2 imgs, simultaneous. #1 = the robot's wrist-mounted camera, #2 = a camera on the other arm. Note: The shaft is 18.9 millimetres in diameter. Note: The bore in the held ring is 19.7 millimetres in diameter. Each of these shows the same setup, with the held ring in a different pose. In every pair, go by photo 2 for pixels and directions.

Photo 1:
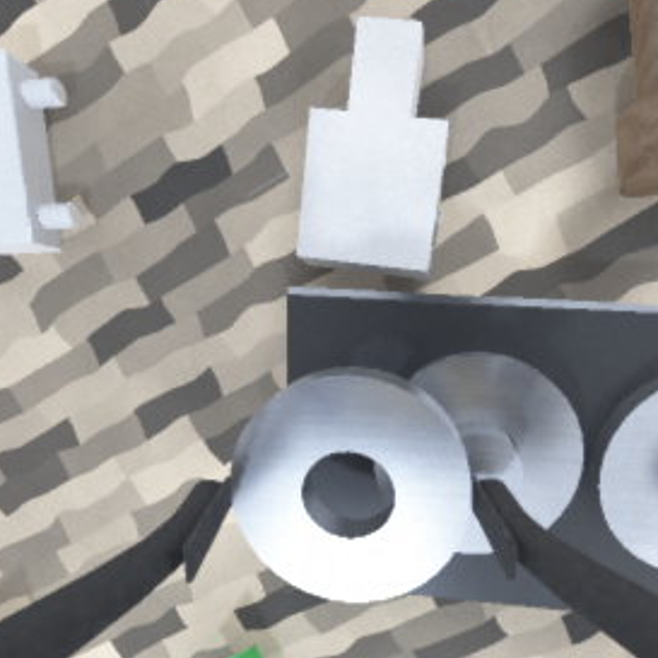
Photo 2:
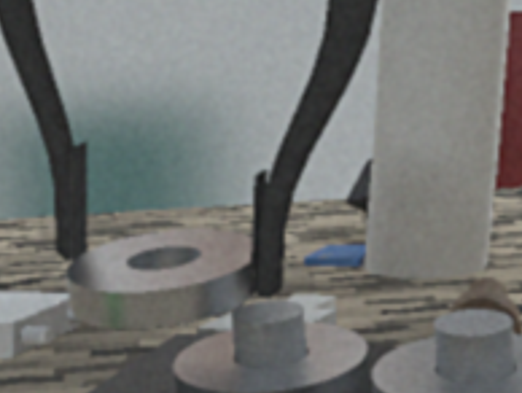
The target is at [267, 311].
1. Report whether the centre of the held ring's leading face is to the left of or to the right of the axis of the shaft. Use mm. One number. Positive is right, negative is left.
-25.1

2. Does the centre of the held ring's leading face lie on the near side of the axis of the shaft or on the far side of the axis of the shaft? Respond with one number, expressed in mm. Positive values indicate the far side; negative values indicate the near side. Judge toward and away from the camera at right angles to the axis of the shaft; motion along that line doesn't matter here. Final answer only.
+11.6

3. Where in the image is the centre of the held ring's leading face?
[168, 292]

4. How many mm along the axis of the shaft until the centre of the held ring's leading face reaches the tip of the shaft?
4.6 mm

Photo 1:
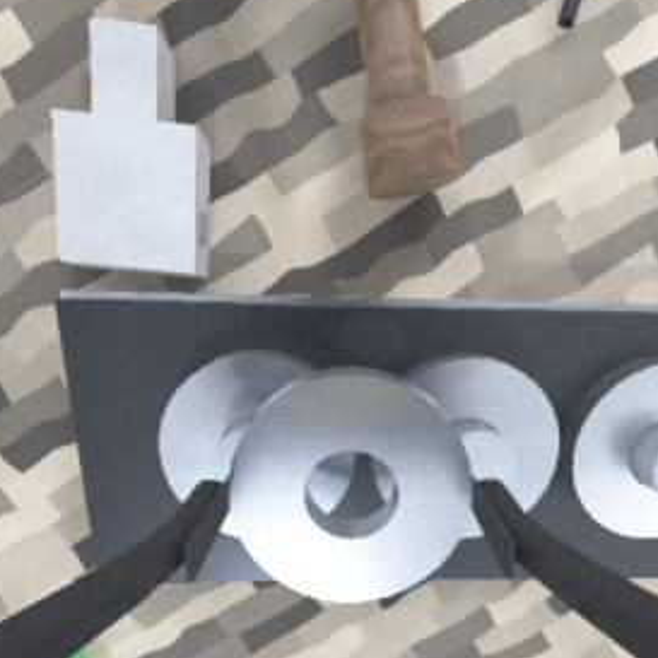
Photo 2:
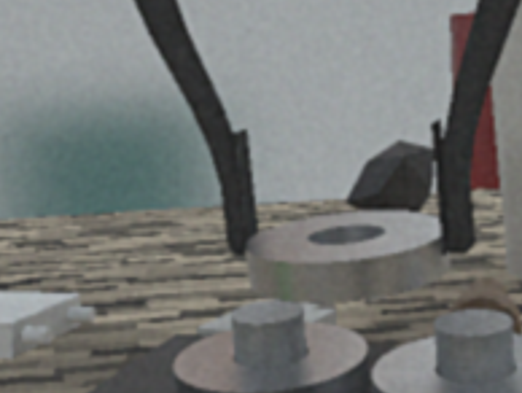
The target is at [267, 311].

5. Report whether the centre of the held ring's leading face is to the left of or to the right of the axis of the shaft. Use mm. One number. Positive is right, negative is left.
+21.8

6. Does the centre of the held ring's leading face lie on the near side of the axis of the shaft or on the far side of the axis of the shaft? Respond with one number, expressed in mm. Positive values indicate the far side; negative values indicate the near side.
-8.7

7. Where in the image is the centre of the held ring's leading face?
[350, 272]

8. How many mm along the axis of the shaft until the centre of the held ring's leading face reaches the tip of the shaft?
11.0 mm

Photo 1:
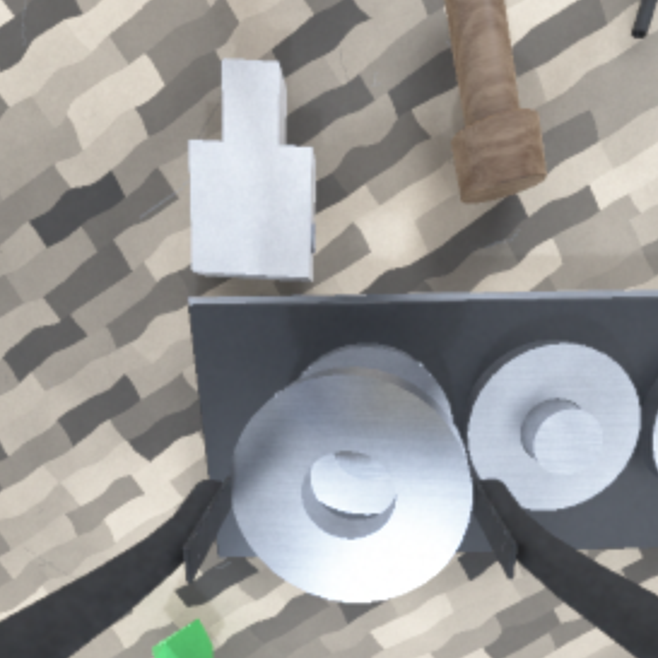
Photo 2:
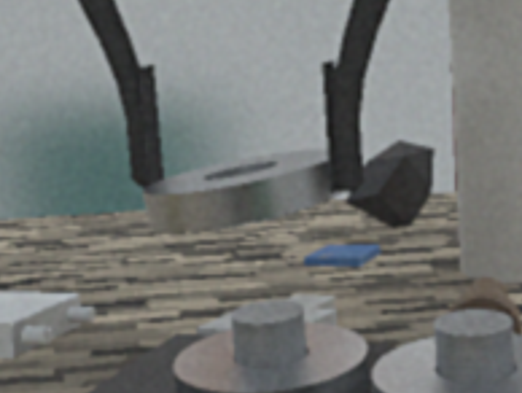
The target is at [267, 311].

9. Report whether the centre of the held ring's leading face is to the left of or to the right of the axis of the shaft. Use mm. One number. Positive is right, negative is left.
-2.6

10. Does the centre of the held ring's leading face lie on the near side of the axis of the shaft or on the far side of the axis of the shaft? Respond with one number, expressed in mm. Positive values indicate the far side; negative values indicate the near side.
+2.4

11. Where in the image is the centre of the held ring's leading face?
[248, 207]

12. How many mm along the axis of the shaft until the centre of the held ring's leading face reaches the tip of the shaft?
27.3 mm

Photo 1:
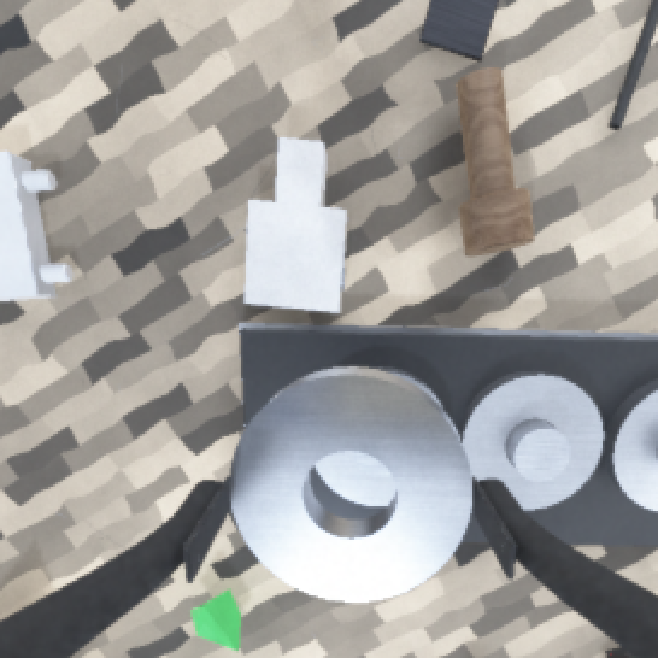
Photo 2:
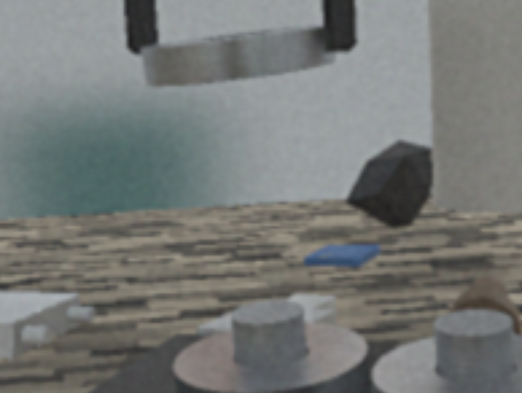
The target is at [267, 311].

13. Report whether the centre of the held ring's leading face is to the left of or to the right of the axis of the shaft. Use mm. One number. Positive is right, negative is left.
-1.2

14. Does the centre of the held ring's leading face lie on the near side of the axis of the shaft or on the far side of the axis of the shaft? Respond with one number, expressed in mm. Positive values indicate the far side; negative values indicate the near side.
+15.2

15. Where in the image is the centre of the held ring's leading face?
[242, 72]

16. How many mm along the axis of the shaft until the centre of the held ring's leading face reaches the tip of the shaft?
60.9 mm

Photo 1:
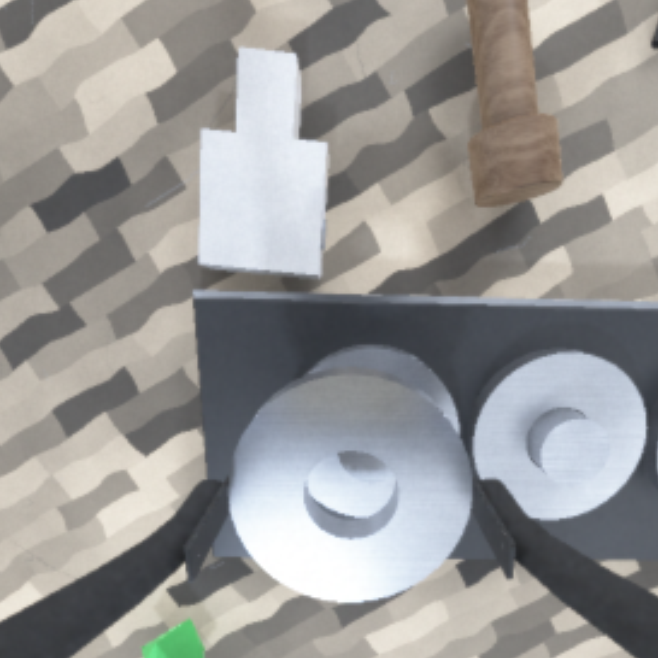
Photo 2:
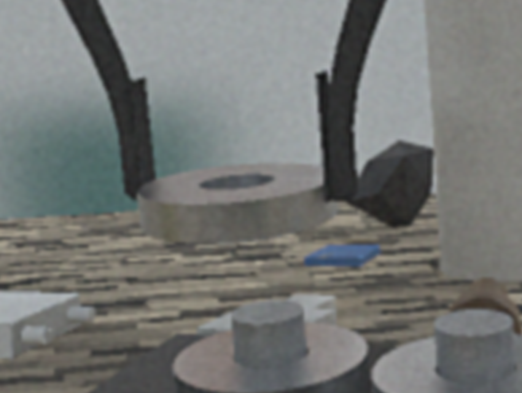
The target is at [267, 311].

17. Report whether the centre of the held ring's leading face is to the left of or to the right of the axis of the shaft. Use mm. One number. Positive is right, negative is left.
-4.9

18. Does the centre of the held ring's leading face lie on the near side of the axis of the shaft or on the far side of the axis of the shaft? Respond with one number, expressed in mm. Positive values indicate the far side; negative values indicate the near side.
+3.3

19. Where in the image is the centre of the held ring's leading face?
[240, 218]

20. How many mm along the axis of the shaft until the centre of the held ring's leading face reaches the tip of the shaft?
24.4 mm
